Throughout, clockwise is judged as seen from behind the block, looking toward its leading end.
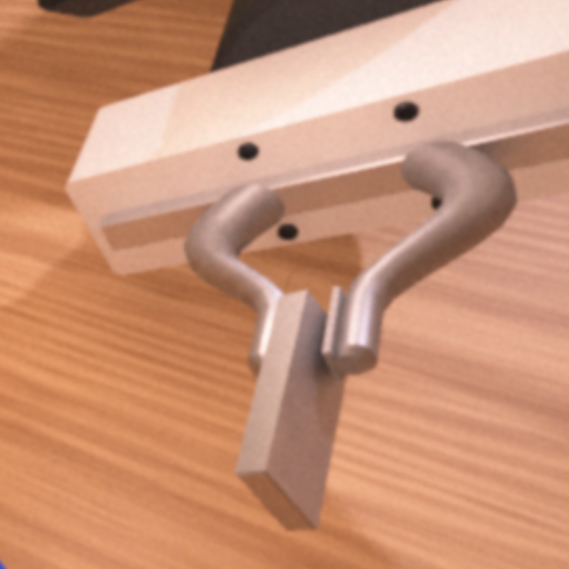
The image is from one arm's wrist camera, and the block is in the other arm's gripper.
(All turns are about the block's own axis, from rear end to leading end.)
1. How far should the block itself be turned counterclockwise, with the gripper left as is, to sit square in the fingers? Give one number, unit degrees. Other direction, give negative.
9
